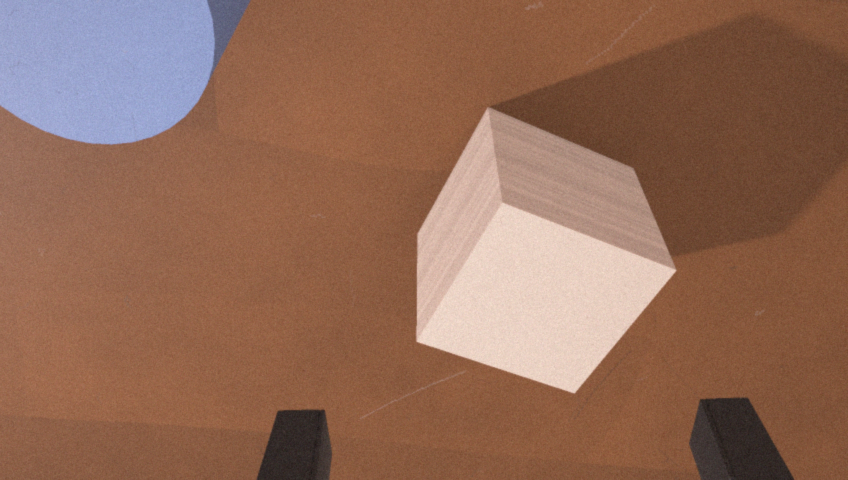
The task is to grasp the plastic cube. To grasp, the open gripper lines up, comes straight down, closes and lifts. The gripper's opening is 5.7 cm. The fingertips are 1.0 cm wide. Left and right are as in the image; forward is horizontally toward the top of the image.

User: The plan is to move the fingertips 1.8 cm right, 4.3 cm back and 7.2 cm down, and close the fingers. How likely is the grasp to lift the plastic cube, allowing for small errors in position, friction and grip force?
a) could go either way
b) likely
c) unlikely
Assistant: c

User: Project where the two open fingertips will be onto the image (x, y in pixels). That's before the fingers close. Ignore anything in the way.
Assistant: (435, 322) and (651, 316)

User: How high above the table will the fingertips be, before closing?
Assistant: 1.9 cm

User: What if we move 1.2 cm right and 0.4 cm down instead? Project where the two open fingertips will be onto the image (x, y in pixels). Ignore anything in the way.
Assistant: (403, 413) and (760, 403)

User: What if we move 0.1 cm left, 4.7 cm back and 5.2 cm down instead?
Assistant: (358, 387) and (589, 380)

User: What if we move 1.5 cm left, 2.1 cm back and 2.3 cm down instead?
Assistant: (271, 408) and (562, 400)

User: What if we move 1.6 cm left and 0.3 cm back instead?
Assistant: (228, 444) and (587, 434)

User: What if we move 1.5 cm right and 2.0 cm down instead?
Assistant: (425, 342) and (748, 333)

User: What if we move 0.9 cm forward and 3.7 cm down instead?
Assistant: (344, 246) and (648, 236)
